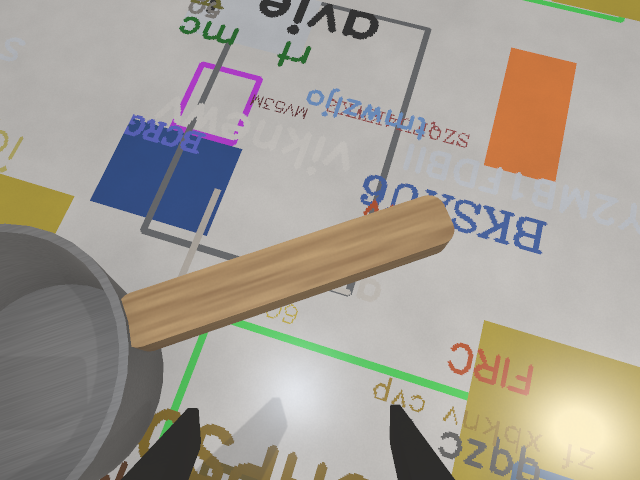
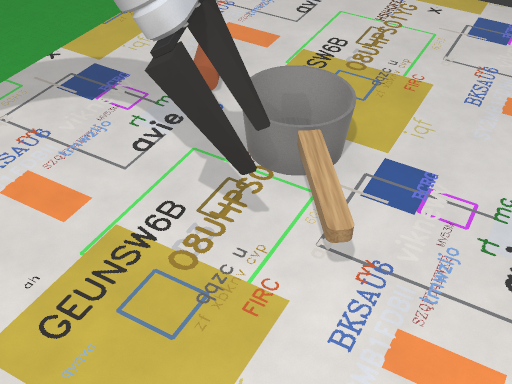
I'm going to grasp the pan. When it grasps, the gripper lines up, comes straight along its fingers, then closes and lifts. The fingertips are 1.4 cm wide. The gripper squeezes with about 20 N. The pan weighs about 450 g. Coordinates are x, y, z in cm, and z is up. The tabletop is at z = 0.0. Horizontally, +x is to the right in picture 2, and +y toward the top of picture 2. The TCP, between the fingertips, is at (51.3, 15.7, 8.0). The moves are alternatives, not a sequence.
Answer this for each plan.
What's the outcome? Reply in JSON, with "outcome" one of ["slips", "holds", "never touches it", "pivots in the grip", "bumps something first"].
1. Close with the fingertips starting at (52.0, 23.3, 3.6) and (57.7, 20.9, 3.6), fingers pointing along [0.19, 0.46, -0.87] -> {"outcome": "bumps something first"}
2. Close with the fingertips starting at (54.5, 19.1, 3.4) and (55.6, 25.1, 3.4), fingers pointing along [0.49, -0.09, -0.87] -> {"outcome": "holds"}
